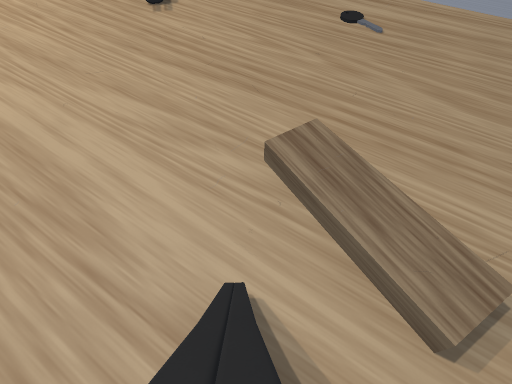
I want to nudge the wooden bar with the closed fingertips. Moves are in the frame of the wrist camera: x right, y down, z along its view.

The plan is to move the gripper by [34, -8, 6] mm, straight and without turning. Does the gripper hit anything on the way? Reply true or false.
false

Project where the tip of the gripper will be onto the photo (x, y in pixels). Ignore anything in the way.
[307, 266]
